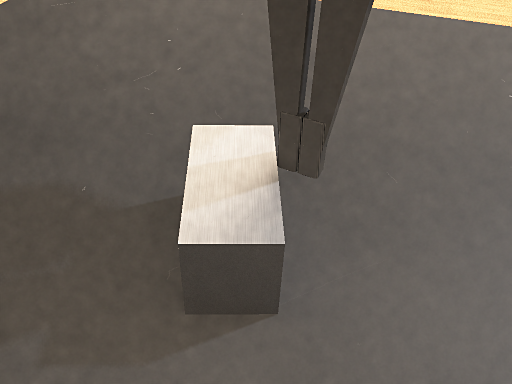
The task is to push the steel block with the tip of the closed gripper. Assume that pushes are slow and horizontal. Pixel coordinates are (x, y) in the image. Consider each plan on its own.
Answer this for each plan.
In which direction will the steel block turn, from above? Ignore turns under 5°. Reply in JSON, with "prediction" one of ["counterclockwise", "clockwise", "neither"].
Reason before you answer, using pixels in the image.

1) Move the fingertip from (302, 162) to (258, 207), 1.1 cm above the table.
Center of mass: (232, 212)
Looking along the push, its line passes 0.2 cm left of the center of mass.
The fingertip meets that side 55° from head-on, so it slides along it, and the force ends up right of the center of mass.
That turns it counterclockwise.
Answer: {"prediction": "counterclockwise"}

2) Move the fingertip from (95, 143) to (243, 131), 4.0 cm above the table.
Center of mass: (232, 212)
Looking along the push, its line passes 4.1 cm left of the center of mass.
Pushing on the left turns it clockwise.
Answer: {"prediction": "clockwise"}

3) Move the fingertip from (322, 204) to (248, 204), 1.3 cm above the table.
Center of mass: (232, 212)
Looking along the push, its line passes 1.6 cm right of the center of mass.
Pushing on the right turns it counterclockwise.
Answer: {"prediction": "counterclockwise"}

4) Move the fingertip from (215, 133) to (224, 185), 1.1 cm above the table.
Center of mass: (232, 212)
Looking along the push, its line passes 0.1 cm right of the center of mass.
That leaves almost no lever to turn it.
Answer: {"prediction": "neither"}
